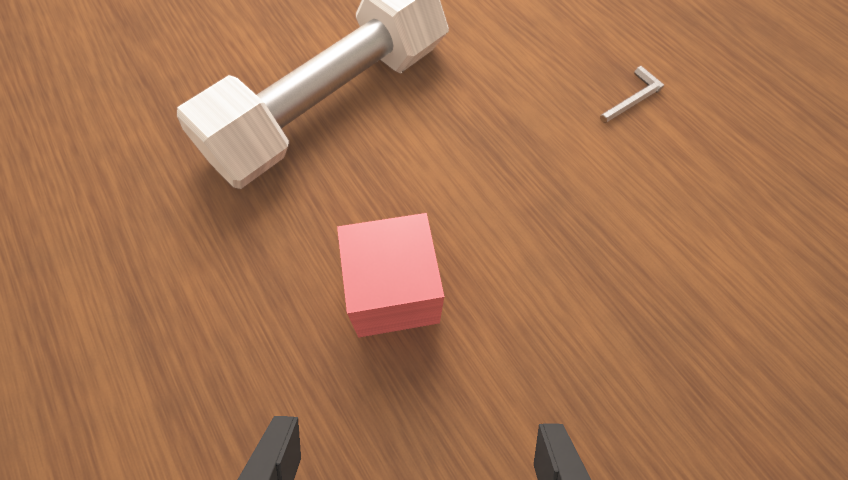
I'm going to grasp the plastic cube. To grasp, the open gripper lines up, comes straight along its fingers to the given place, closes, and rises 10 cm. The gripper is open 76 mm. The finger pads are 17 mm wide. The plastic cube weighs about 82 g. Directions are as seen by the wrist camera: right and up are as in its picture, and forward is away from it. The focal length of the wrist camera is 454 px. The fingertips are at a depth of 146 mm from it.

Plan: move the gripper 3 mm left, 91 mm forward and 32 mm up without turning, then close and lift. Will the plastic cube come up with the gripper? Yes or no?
Yes

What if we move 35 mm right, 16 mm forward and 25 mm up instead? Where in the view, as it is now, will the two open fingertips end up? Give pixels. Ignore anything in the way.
(411, 347) and (624, 353)

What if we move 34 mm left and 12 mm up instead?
(193, 401) and (429, 408)
